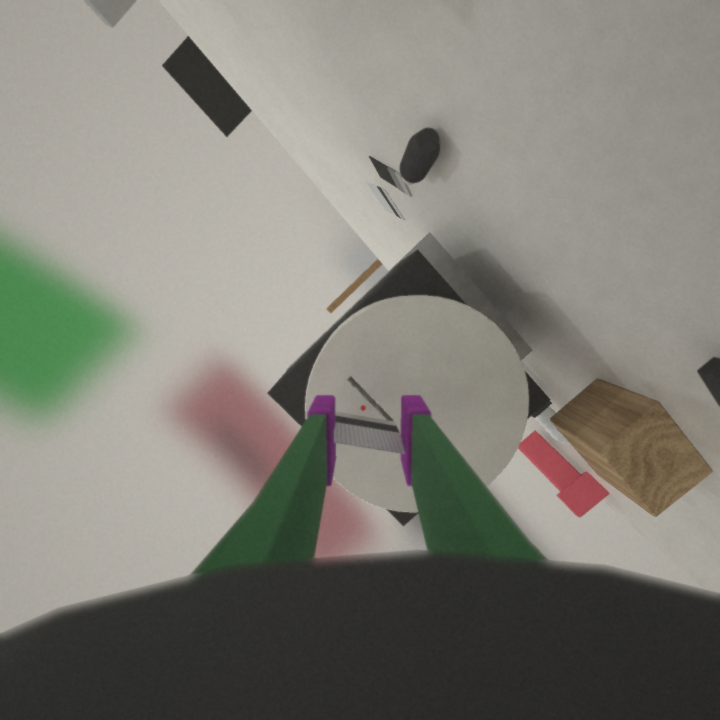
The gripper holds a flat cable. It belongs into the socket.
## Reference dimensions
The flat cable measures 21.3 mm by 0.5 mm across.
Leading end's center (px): (364, 417)
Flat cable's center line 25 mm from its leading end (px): (371, 447)
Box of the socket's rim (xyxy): [347, 376, 394, 423]
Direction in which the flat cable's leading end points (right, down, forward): [-0.07, -0.19, 0.98]
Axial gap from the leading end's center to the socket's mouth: 7.2 mm
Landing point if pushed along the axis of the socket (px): (363, 410)
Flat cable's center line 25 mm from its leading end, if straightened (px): (367, 445)
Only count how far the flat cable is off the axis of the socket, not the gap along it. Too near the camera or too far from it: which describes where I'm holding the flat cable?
Too far from it.
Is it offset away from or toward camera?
Away
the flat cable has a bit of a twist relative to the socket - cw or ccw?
ccw
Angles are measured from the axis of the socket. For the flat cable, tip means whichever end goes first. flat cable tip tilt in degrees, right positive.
-3
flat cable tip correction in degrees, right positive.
3
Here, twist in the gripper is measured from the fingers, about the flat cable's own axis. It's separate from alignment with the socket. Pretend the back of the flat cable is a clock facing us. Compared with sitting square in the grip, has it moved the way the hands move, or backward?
It has moved the way the hands move, 12°.
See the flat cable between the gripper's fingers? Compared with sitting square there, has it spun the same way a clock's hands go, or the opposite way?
It has spun the same way as a clock's hands, by 12°.
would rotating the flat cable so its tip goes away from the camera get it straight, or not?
yes
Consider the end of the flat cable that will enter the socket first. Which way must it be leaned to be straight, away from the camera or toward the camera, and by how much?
Away from the camera, 2°
